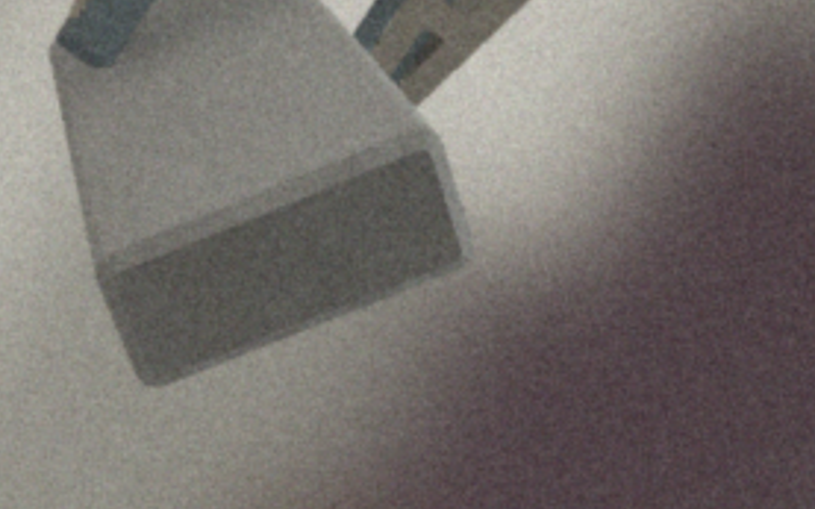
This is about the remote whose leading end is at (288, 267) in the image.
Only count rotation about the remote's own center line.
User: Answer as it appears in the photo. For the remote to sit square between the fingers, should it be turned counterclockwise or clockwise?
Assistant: Counterclockwise

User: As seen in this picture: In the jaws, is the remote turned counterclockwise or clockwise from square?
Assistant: Clockwise

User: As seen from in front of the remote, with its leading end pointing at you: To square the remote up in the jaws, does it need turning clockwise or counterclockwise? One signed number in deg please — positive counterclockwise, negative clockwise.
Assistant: 32
